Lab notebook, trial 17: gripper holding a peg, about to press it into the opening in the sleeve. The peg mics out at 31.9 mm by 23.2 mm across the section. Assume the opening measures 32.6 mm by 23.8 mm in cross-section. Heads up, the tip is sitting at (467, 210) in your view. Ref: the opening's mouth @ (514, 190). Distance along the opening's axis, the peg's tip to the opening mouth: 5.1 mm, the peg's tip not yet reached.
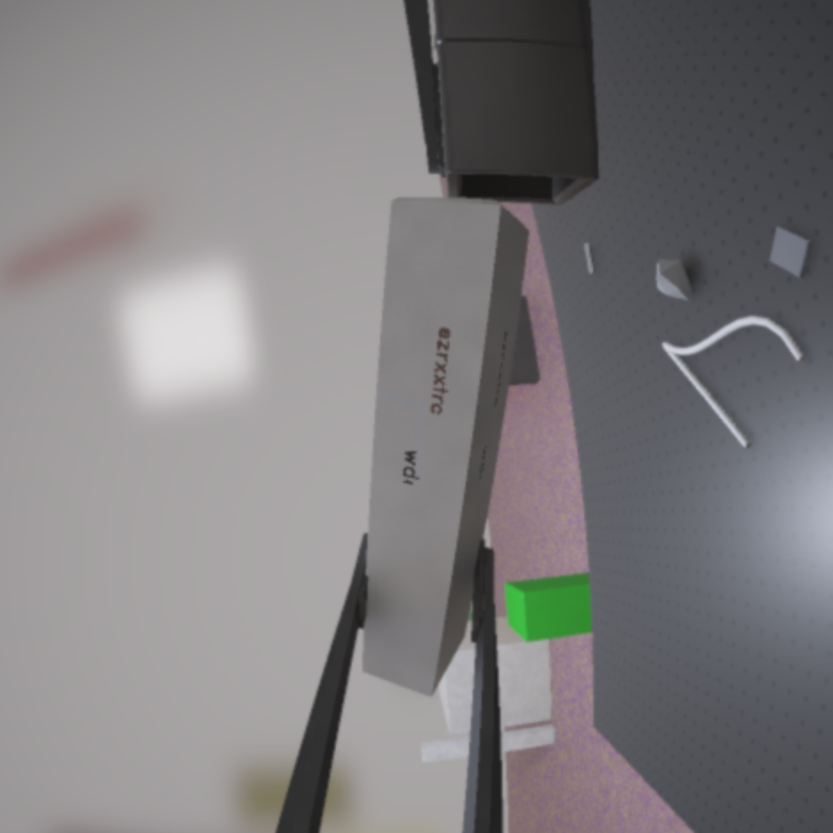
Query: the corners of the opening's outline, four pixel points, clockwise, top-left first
(462, 175), (582, 180), (552, 203), (461, 200)
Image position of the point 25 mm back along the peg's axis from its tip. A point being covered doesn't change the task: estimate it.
(457, 311)
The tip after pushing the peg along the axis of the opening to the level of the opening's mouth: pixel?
(466, 190)
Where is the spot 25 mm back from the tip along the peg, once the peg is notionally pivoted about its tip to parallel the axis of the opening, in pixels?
(471, 312)
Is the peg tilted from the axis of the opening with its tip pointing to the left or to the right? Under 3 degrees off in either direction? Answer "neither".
right
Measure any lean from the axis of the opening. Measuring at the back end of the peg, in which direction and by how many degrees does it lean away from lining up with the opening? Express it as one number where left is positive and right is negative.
+8°
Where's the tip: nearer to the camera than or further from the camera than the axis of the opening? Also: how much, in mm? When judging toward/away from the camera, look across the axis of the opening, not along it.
Can't tell exactly from this view: somewhere between 8 mm nearer and 2 mm further. A closer look or another angle would help.
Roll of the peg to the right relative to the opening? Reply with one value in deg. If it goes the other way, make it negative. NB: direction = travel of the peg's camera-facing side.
-18
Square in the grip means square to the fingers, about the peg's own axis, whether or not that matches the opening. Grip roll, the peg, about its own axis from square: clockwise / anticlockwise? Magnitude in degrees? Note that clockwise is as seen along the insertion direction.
18 degrees anticlockwise
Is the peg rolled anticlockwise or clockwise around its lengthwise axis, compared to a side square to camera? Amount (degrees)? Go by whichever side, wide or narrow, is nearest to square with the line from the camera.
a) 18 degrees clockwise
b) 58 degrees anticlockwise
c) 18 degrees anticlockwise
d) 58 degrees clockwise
c
